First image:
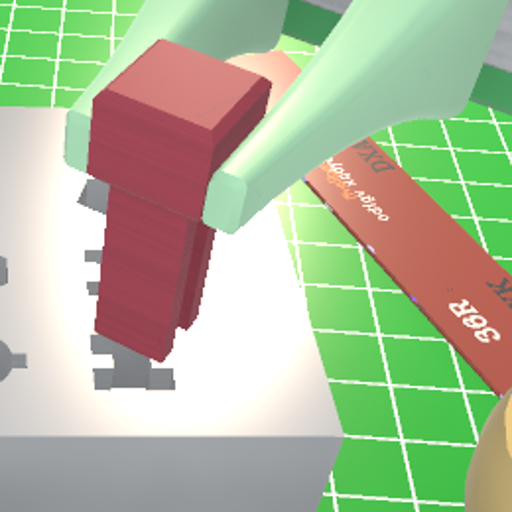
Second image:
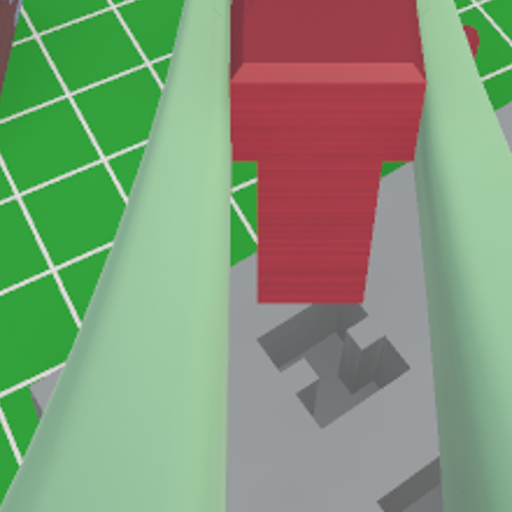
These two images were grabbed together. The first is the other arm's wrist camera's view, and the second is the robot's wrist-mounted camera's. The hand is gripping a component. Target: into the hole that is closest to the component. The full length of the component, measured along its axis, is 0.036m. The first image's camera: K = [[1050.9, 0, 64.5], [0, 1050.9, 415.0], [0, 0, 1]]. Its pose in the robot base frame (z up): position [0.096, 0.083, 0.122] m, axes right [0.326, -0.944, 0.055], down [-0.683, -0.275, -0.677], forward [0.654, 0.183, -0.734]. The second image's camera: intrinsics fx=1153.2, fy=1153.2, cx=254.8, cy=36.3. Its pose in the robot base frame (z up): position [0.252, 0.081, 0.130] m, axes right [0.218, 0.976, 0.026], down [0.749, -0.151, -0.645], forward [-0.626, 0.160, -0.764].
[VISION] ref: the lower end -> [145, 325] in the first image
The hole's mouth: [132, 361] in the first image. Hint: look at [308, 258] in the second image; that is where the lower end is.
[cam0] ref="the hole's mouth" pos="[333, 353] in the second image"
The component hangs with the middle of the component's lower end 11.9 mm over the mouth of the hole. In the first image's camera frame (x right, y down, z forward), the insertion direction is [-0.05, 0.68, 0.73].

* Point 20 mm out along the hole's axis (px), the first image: [147, 251]
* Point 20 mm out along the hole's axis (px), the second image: [350, 258]

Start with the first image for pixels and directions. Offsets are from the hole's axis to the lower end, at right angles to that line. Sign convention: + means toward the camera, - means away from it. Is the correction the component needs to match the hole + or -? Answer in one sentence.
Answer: The correction is -.

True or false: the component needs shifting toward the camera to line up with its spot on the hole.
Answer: False
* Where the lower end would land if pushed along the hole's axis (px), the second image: [301, 314]
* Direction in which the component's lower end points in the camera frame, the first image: [-0.06, 0.64, 0.76]
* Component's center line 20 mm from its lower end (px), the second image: [316, 135]

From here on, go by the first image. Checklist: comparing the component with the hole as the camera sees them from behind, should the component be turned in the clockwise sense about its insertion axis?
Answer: No

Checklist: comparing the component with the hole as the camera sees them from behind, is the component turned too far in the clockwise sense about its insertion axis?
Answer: Yes
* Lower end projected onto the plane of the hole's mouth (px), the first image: [136, 388]

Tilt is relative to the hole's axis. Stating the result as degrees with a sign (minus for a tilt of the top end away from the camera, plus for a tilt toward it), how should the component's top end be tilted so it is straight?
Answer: -3°

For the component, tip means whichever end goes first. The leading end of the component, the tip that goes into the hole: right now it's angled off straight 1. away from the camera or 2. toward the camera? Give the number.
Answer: 1
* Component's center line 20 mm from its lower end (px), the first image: [165, 205]

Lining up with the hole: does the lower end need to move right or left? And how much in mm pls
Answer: 1.2 mm left
